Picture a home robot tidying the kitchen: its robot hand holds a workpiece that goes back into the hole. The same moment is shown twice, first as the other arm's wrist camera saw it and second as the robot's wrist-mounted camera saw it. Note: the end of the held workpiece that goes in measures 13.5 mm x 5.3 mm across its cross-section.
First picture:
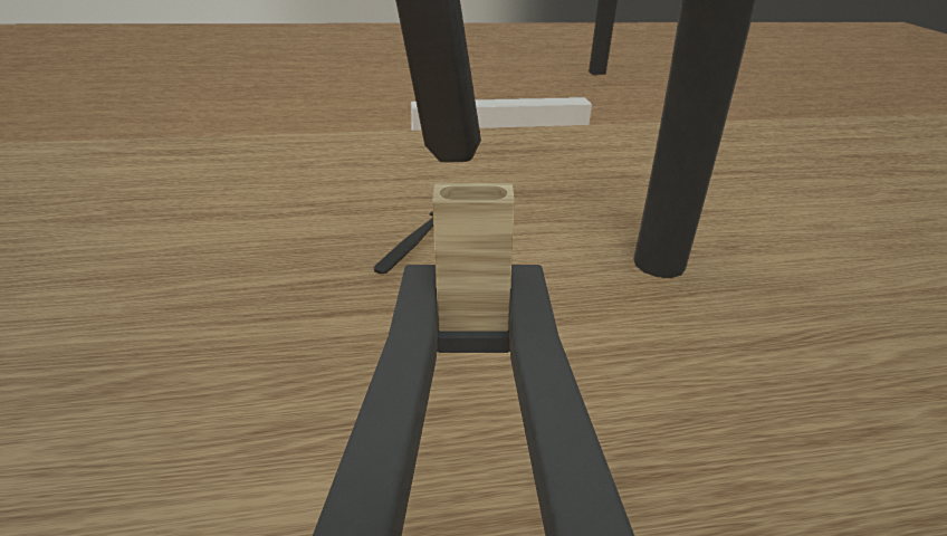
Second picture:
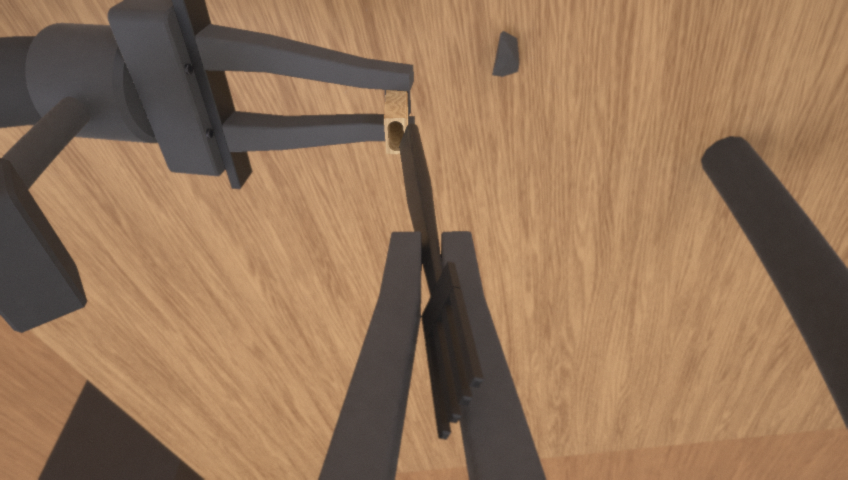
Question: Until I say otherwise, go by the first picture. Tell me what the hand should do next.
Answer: Tilt the workpiece's rear end 9° to the right and 5° nearer to the camera, pivoting on its leading end. Turn it 22° anticlockwise, as seen from its rear end. Shift the workpiece 3.9 mm to the right and 5.5 mm nearer to the camera. Then guide it straight in.
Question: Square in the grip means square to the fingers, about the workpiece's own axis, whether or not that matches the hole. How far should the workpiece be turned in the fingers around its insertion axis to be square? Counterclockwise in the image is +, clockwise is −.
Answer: 21°
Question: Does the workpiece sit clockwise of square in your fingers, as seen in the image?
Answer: Yes
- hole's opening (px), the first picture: (473, 192)
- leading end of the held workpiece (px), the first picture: (455, 159)
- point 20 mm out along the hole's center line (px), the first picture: (473, 103)
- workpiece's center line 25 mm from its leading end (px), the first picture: (435, 42)
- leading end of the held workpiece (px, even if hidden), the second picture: (408, 134)
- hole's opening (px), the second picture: (396, 136)
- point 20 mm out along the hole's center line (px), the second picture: (395, 162)
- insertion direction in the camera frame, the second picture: [-0.02, -0.67, 0.74]
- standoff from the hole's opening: 5.5 mm
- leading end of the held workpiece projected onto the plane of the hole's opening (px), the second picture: (408, 128)
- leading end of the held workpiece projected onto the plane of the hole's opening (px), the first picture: (455, 181)
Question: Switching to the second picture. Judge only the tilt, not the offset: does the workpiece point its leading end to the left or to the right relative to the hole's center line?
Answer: left
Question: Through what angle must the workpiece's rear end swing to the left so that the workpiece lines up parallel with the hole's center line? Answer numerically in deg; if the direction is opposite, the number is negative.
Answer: +4
